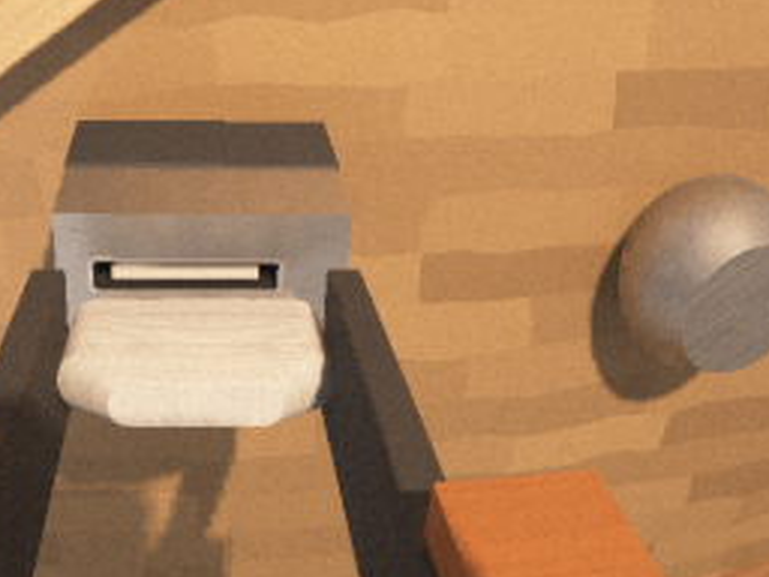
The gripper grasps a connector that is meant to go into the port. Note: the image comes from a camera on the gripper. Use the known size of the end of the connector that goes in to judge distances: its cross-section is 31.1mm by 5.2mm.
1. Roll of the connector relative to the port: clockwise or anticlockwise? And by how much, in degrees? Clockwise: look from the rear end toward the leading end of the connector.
0°
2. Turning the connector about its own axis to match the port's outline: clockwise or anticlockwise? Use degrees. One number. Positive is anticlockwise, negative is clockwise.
0
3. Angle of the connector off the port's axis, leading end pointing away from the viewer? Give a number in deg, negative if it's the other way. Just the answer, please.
7
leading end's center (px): (195, 304)
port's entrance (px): (185, 276)
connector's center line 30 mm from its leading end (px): (195, 404)
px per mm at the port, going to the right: 5.9
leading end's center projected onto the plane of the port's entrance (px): (195, 276)
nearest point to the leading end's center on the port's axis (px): (185, 304)
